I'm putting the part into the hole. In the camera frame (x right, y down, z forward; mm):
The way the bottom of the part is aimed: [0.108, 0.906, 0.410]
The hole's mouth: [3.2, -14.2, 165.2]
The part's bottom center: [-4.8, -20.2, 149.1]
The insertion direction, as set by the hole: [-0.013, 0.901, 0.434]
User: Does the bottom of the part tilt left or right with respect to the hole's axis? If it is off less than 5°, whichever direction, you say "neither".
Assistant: Right

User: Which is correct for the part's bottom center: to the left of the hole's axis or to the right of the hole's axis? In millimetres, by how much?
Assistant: Left, 8 mm

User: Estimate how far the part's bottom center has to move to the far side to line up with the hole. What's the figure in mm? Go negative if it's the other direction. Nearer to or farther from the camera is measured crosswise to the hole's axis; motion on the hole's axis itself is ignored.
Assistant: 12

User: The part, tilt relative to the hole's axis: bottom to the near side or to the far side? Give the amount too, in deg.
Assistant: Near side, 1°
